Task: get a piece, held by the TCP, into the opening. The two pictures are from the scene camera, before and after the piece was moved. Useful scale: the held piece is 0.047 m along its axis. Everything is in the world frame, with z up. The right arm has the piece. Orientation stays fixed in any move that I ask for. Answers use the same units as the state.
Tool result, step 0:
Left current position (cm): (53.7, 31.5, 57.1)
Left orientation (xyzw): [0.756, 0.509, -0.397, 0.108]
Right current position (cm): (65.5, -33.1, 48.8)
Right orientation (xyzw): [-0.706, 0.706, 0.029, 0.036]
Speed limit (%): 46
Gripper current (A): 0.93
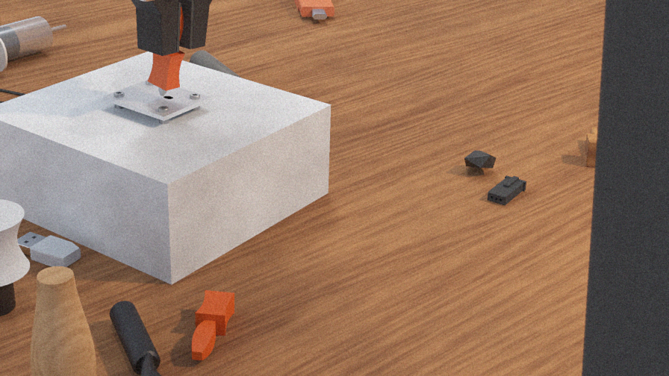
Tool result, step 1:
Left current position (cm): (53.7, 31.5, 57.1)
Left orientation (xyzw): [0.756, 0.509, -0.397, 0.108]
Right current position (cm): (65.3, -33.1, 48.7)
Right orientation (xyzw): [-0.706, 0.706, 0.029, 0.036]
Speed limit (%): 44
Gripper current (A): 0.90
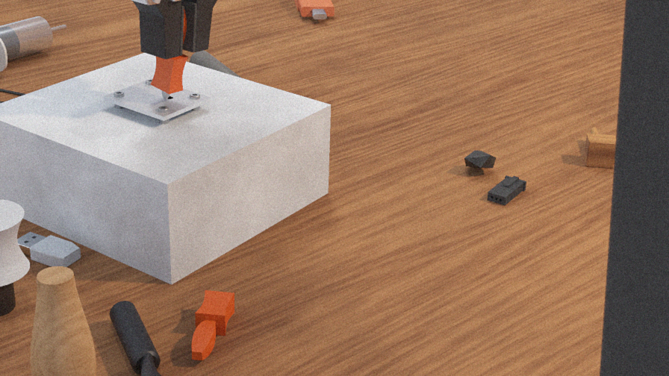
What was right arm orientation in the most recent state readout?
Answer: [-0.706, 0.706, 0.029, 0.036]
